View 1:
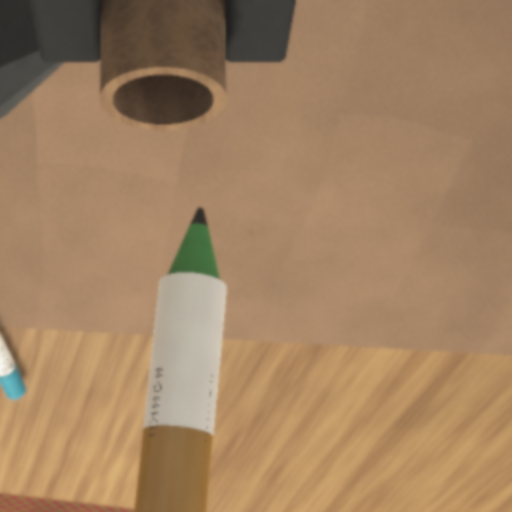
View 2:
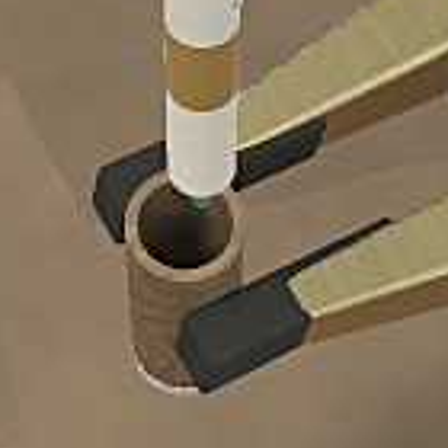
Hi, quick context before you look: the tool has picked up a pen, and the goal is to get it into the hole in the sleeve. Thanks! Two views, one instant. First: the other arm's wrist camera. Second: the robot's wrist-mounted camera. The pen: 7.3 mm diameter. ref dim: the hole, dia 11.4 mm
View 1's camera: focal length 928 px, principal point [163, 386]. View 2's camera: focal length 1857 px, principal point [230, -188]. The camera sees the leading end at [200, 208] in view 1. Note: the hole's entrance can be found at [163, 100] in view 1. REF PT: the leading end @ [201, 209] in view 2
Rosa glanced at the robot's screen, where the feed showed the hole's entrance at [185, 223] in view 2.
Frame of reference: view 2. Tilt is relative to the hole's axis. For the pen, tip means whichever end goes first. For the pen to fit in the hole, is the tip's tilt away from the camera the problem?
No
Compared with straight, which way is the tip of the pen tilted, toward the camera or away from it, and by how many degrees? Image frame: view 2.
Toward the camera, 7°
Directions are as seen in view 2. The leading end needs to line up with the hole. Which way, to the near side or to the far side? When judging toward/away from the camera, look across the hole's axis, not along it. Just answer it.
far side
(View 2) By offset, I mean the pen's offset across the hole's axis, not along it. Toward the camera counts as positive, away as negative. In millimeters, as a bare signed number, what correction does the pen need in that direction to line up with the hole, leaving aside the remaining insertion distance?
-4
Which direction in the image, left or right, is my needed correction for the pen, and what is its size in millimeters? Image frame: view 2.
Left, 2 mm
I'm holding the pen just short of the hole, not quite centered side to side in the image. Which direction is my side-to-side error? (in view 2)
Rightward.
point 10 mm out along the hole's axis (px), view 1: [163, 184]
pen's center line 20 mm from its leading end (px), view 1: [182, 383]
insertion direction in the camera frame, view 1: [0.00, -0.98, 0.20]
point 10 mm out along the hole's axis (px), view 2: [185, 188]
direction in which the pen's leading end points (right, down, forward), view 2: [-0.02, 0.67, 0.74]
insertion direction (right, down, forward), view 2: [-0.02, 0.58, 0.82]
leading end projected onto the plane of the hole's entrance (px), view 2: [200, 253]
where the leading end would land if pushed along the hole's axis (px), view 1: [199, 102]
